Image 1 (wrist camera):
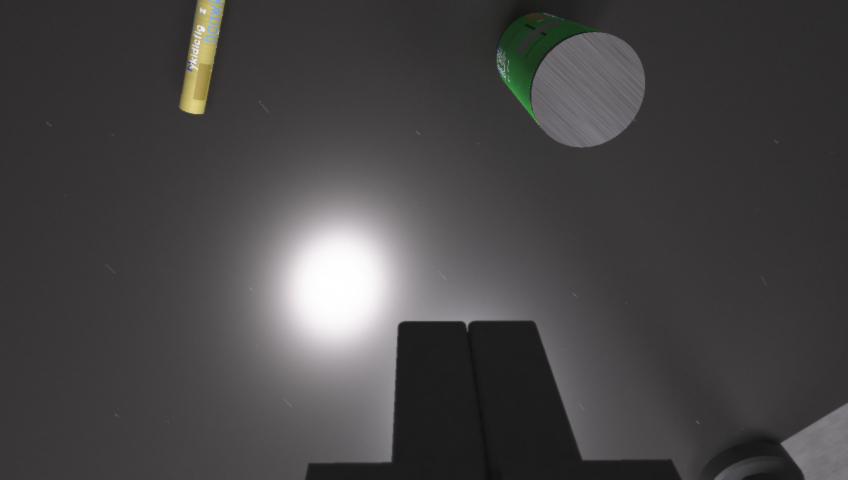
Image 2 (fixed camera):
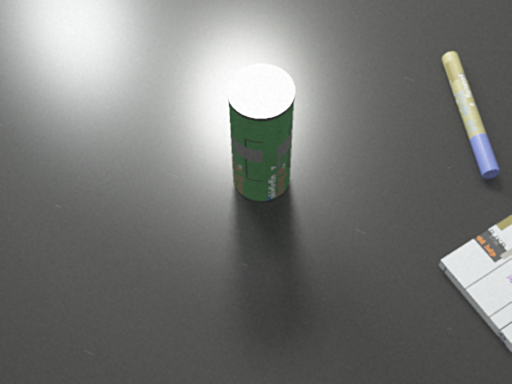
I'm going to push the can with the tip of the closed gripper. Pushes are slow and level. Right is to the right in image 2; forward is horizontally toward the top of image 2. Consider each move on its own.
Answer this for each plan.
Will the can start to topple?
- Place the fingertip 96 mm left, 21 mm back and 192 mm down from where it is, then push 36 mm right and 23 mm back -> Yes.
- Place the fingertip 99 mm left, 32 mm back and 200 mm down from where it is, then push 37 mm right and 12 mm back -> Yes.
